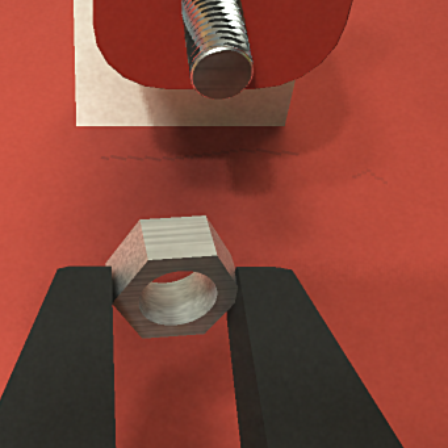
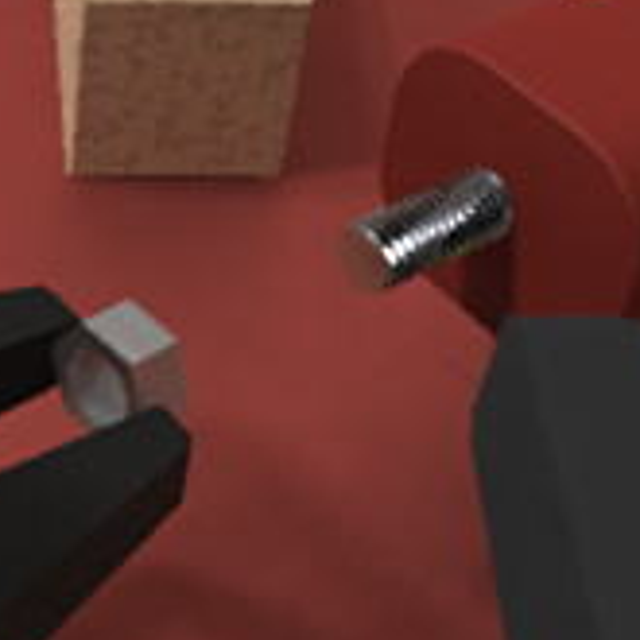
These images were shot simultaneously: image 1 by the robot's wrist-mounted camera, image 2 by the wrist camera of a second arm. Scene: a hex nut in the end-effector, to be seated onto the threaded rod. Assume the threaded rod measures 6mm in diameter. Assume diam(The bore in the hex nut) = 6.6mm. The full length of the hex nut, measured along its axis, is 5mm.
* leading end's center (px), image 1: (168, 256)
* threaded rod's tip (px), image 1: (222, 75)
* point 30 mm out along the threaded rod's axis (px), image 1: (264, 341)
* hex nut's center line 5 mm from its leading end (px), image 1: (177, 298)
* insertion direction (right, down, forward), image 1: [0.00, -0.79, 0.61]
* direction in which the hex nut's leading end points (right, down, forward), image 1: [-0.10, -0.74, 0.67]
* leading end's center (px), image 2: (146, 364)
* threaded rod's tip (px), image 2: (361, 260)
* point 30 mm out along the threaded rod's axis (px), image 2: (35, 412)
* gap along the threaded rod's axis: 15.6 mm
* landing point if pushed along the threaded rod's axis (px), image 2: (302, 290)
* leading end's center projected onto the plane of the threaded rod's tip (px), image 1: (159, 138)
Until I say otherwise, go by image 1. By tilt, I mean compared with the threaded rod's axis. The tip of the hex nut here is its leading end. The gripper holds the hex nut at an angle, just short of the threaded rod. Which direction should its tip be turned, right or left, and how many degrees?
Right, 6 degrees
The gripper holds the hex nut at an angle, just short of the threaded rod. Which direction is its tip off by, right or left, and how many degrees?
Left, 6 degrees
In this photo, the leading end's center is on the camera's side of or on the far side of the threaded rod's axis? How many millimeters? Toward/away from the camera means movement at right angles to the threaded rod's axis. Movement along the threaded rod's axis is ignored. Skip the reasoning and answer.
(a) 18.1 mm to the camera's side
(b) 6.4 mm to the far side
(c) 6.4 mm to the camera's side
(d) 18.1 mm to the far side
b
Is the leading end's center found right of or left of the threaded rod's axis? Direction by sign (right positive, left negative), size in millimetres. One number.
-6.6
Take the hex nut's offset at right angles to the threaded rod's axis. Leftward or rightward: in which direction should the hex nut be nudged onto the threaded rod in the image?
Rightward
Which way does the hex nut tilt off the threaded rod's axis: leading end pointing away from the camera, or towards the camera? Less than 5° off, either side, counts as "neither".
neither
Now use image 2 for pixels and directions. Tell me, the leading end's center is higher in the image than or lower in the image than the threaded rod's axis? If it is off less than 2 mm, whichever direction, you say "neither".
neither
